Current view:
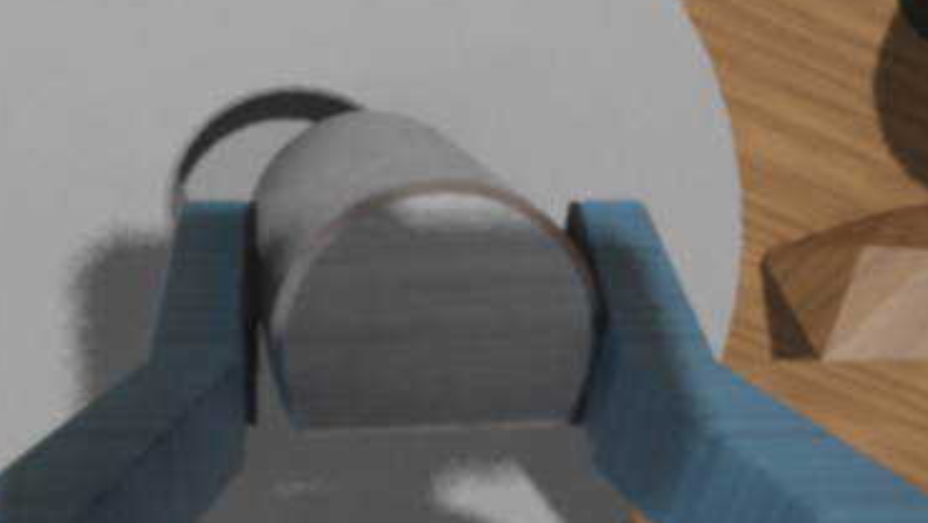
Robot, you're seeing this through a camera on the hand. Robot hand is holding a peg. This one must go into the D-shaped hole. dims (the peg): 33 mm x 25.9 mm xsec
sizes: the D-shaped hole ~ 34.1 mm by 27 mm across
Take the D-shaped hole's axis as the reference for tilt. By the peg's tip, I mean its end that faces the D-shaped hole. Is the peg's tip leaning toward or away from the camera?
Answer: It's leaning away from the camera.
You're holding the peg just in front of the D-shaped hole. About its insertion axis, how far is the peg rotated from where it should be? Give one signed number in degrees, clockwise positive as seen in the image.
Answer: -2°
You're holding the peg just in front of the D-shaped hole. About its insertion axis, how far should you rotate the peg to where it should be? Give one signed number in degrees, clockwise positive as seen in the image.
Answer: +2°
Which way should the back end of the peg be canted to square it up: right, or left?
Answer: It should be canted left.
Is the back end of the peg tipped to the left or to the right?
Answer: right
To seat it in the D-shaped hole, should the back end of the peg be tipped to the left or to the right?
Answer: left
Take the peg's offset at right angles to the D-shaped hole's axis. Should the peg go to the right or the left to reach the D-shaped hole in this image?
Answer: The left
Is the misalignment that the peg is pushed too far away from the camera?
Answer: Yes
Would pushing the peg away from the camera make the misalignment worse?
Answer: Yes
